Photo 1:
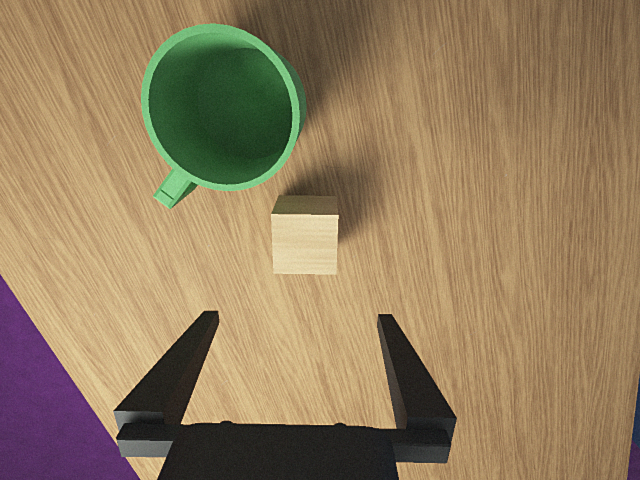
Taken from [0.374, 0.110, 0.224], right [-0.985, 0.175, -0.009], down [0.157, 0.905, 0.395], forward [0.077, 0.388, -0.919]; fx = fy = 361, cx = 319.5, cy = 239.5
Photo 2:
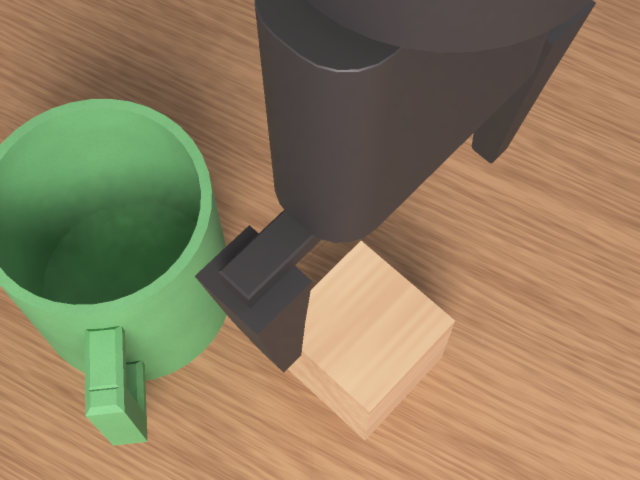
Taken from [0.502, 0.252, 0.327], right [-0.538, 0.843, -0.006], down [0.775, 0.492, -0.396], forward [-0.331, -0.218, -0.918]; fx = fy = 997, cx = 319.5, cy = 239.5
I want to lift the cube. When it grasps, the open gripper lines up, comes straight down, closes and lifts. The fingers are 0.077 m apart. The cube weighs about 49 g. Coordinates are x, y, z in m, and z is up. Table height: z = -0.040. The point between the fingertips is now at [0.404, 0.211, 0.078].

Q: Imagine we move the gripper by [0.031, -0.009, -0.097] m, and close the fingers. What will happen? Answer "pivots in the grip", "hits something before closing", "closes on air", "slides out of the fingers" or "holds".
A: hits something before closing

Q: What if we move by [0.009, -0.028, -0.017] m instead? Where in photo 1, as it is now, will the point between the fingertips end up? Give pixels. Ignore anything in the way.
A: [271, 255]

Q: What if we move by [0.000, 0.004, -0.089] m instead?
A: [307, 249]

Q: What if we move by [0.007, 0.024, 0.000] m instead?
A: [293, 357]

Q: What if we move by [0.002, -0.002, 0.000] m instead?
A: [294, 314]

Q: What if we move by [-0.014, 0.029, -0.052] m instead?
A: [333, 304]

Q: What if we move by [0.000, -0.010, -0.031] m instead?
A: [298, 270]

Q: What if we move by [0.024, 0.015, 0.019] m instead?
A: [250, 376]

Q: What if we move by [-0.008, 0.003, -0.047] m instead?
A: [316, 274]
